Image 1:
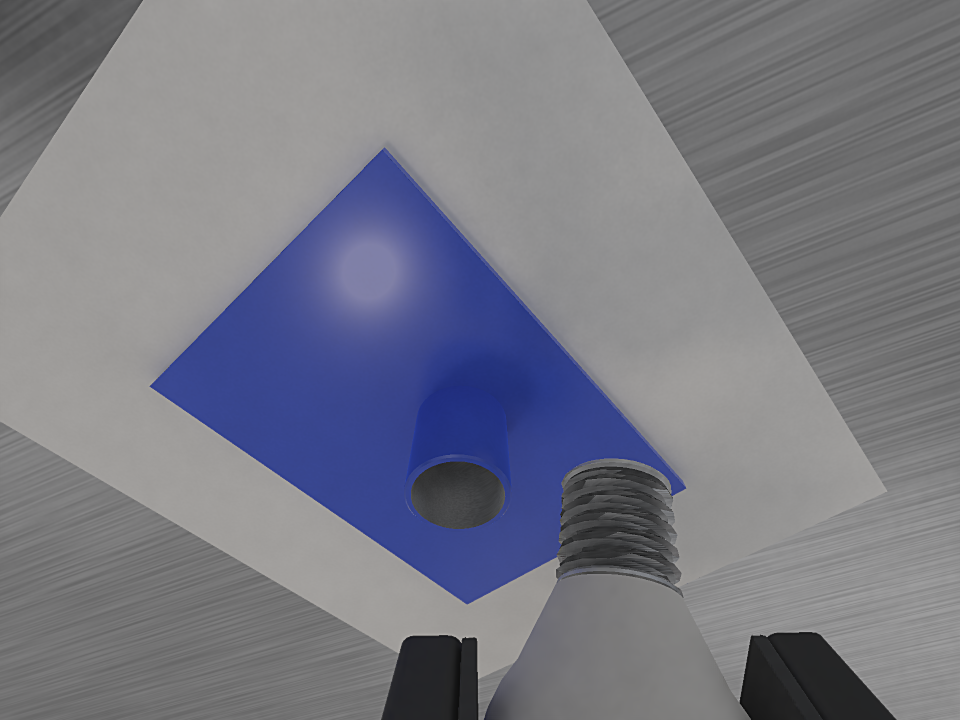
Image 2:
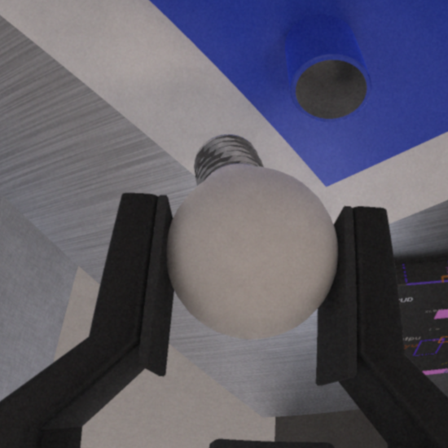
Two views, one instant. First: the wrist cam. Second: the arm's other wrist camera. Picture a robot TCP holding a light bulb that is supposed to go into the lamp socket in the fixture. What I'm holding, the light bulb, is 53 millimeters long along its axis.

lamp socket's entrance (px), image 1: x=457, y=496
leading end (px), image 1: x=615, y=484
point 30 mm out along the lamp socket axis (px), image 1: x=450, y=652
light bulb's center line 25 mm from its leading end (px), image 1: x=618, y=665
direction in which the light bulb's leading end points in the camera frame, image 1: [0.17, -0.73, 0.66]
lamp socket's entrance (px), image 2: x=331, y=90
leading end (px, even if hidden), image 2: x=226, y=162
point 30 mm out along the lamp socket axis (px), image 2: x=348, y=174
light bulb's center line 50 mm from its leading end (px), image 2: x=265, y=303
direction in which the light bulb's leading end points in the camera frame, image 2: [-0.08, -0.57, 0.82]
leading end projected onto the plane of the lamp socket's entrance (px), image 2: x=228, y=130
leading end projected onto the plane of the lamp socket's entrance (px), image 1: x=598, y=432

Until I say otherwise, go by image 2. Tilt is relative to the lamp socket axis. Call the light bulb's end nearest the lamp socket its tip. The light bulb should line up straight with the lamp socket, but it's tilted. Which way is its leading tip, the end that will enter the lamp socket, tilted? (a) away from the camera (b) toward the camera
a

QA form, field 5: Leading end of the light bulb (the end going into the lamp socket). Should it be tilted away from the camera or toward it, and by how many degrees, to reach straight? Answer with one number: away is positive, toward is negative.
-16°

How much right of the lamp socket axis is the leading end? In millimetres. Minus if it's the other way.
-27.9

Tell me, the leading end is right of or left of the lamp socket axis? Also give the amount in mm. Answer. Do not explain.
left, 27.9 mm

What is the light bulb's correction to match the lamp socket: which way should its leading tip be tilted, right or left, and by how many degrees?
Right, 12 degrees

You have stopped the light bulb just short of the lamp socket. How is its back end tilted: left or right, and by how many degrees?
Right, 12°

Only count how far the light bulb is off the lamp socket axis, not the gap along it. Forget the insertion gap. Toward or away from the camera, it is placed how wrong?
Too far away from the camera

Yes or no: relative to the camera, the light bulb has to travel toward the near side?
Yes

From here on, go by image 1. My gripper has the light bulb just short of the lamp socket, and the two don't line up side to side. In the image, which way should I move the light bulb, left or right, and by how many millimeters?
Left, 27.5 mm

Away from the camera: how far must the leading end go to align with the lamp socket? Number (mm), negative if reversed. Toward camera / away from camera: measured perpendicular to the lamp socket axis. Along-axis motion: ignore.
12.5
